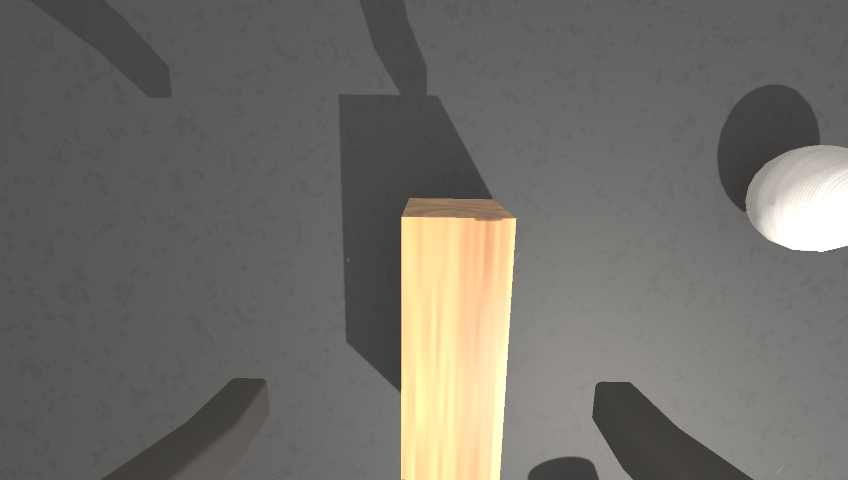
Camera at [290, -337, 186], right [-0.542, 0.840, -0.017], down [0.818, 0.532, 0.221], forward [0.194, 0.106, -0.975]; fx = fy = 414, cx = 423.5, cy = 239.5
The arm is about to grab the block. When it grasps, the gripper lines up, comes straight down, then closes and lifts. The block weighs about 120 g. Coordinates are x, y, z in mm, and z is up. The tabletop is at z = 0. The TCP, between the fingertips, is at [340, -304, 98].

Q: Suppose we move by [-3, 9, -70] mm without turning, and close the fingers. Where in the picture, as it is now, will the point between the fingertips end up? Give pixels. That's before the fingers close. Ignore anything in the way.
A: [452, 301]

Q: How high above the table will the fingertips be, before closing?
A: 28 mm

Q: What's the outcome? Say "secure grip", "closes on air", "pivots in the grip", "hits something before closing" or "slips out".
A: secure grip
